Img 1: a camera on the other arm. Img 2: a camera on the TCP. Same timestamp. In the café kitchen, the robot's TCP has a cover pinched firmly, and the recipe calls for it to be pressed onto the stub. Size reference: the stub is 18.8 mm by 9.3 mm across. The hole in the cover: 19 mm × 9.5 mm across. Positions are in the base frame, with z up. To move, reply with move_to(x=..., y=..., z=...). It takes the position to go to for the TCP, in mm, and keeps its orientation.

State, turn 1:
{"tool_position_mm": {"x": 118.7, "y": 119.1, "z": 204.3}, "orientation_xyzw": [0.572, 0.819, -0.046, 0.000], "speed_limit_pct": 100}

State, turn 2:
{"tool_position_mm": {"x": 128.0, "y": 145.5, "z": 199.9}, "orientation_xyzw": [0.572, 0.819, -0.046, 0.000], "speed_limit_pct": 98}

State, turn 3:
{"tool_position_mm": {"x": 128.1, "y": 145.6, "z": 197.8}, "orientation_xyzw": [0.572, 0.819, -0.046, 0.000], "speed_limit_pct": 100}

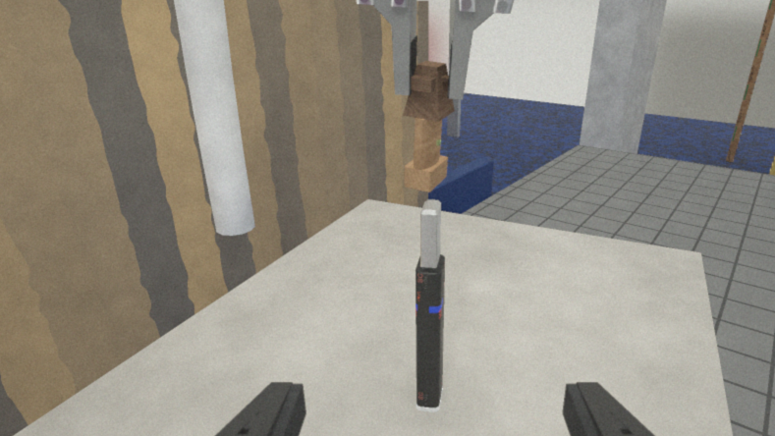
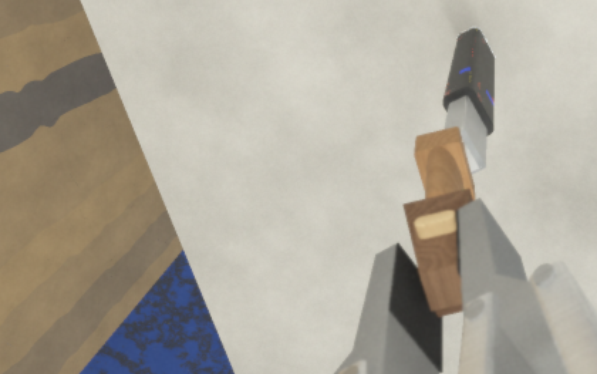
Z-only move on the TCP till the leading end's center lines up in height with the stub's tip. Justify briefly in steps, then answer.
Now at {"x": 128.1, "y": 145.6, "z": 197.8}
Move by {"x": 0.0, "y": 0.0, "z": -11.2}
x: 128.1 + 0.0 = 128.1
y: 145.6 + 0.0 = 145.6
z: 197.8 - 11.2 = 186.6
Final answer: move_to(x=128.1, y=145.6, z=186.6)

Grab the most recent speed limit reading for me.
100%

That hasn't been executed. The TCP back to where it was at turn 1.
move_to(x=118.7, y=119.1, z=204.3)
